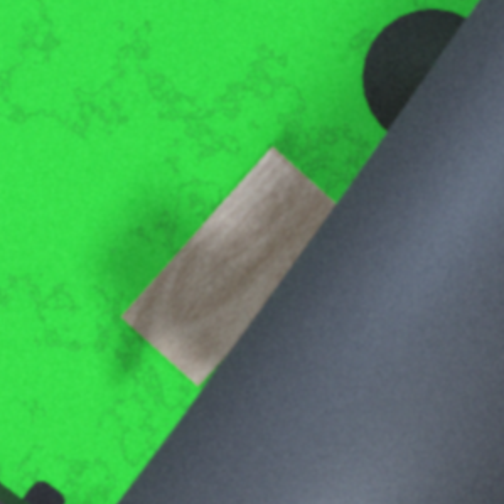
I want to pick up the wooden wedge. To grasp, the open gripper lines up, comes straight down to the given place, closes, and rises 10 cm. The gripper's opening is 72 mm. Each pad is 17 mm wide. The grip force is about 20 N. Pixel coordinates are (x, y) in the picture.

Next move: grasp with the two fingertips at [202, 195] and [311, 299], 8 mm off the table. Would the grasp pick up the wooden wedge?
Yes.
